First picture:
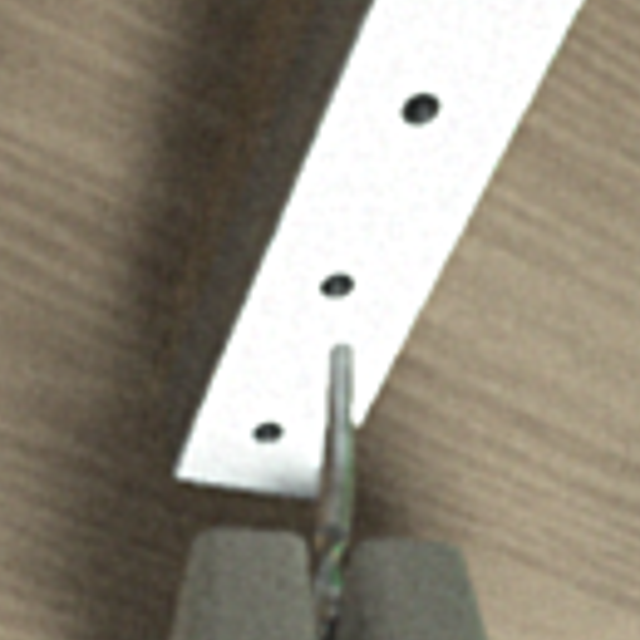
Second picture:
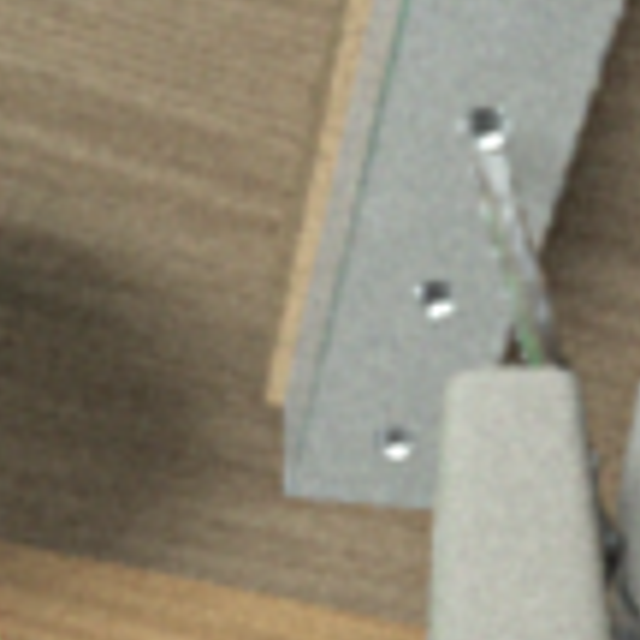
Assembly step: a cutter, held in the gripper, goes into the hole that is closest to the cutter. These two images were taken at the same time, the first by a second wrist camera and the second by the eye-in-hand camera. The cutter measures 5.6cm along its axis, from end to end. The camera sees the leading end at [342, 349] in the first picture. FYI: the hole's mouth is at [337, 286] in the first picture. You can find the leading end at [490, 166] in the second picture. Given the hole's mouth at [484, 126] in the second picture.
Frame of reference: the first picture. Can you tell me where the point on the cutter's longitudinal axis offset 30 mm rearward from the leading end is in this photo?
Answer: [329, 578]
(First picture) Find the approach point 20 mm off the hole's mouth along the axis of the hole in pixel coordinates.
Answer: [359, 425]
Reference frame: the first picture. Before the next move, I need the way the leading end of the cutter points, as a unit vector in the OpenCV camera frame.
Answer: [0.14, -0.78, 0.61]
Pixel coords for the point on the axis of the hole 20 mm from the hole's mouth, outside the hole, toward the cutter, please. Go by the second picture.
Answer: [499, 294]
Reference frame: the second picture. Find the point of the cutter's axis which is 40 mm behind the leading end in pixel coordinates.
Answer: [602, 539]
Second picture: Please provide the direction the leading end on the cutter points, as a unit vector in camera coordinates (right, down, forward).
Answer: [-0.14, -0.76, 0.63]
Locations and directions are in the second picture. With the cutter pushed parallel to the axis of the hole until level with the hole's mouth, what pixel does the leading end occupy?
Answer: [484, 108]
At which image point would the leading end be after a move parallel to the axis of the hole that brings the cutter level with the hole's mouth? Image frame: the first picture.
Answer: [334, 301]
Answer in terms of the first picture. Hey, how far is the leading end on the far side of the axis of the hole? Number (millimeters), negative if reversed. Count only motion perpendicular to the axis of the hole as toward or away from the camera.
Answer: 1.9
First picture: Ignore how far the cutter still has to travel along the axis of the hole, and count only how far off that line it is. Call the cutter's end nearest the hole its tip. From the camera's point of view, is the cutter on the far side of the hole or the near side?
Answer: The far side
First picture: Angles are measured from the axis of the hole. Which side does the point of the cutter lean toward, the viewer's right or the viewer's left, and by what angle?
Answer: The viewer's right, 8°
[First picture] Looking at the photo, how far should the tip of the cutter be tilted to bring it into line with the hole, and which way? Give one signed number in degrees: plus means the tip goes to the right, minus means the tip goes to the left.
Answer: -8°
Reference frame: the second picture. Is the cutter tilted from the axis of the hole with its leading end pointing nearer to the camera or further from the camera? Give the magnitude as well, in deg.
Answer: 0 degrees
